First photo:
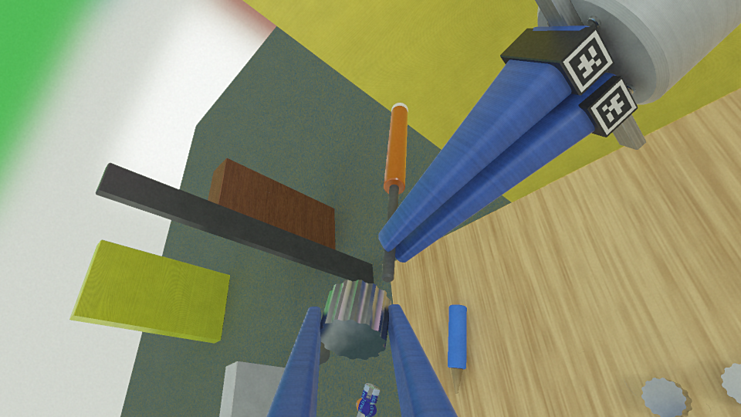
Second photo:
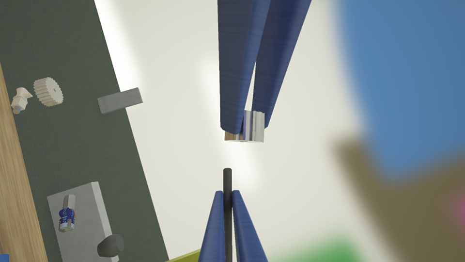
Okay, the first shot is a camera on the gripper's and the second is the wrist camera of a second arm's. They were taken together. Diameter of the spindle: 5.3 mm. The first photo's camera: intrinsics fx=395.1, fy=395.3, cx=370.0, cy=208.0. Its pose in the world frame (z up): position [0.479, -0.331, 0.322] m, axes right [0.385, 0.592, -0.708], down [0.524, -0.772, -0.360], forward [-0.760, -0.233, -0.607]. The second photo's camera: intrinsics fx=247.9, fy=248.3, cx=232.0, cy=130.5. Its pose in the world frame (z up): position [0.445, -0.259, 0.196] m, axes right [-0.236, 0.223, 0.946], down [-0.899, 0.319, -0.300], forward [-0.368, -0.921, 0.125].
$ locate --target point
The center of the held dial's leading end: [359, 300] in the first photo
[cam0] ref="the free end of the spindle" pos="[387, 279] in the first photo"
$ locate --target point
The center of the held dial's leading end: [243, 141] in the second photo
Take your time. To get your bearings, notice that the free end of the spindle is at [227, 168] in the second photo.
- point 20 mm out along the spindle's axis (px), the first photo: [384, 320]
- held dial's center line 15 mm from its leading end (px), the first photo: [352, 334]
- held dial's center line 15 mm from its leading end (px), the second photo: [244, 117]
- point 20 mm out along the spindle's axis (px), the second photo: [227, 134]
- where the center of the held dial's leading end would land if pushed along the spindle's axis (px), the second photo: [244, 167]
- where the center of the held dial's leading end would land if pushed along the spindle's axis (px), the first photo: [364, 270]
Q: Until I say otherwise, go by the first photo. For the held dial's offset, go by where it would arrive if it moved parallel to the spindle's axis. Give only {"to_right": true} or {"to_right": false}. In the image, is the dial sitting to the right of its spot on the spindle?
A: {"to_right": false}
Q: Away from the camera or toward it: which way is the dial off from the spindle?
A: toward
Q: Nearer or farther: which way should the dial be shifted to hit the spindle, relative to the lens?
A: Farther
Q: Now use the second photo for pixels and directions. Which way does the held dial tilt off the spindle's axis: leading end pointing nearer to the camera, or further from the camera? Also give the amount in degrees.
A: nearer, 2.3°
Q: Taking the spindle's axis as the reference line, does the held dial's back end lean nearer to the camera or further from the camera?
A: further
